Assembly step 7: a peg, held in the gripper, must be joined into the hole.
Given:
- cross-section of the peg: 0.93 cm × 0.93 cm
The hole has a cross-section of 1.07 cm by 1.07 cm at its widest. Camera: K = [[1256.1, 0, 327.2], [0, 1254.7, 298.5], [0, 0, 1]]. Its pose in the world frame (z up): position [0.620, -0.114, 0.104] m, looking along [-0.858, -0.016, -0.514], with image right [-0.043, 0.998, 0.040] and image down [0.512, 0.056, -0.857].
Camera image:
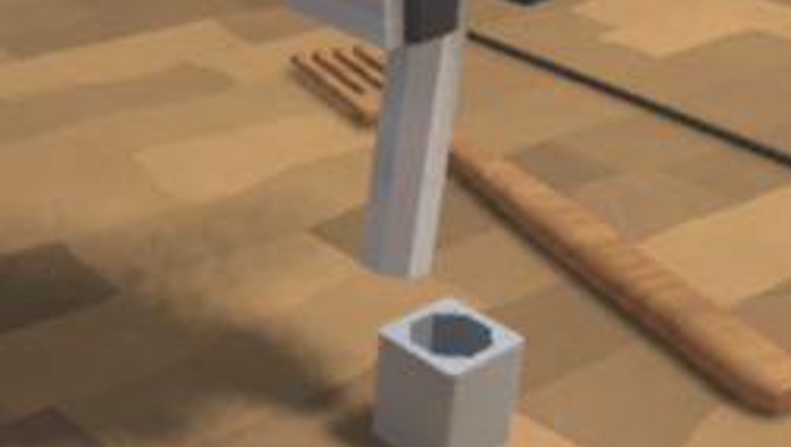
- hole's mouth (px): (451, 334)
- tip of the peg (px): (395, 261)
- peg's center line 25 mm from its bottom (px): (420, 80)
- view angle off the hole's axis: 57.9°
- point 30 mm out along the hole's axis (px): (474, 120)
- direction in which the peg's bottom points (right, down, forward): [-0.10, 0.88, 0.46]
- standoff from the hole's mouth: 6.3 mm
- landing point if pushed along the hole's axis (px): (391, 302)
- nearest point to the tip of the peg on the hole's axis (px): (455, 293)
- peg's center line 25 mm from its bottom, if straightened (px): (408, 83)

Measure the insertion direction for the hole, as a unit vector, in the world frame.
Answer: [0.00, 0.00, -1.00]

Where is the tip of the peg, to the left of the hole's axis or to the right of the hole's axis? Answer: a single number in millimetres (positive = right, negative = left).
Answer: -8.2

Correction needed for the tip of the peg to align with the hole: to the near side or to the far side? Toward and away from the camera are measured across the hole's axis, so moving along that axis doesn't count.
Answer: near side

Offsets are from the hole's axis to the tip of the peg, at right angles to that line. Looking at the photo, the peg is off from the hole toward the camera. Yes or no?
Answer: No

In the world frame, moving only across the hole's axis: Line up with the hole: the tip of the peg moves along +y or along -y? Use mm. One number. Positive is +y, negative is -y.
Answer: 7.7

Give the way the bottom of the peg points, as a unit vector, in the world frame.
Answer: [0.06, -0.06, -1.00]

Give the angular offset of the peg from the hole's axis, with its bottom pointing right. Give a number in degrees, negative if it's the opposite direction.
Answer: -3.2

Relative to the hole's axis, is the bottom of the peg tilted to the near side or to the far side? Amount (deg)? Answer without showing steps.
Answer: near side, 3.6°

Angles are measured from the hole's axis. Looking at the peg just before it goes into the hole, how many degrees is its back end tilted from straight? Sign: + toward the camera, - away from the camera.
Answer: -3.6°
